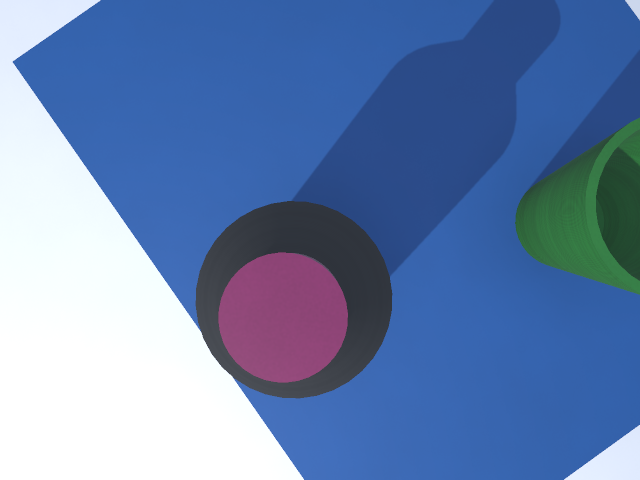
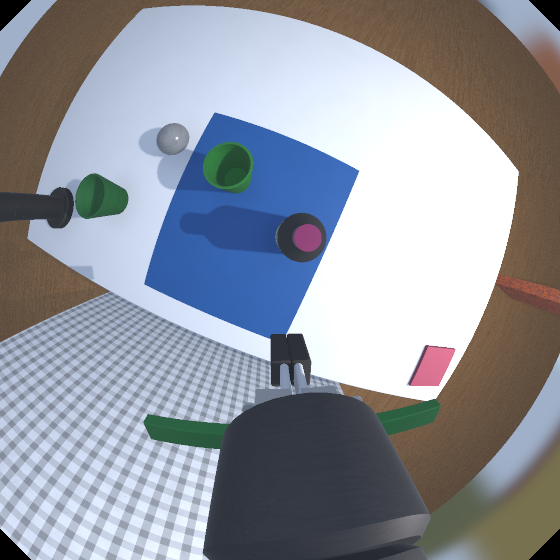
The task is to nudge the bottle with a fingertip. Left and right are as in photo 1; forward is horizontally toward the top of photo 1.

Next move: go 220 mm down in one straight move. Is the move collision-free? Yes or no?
Yes
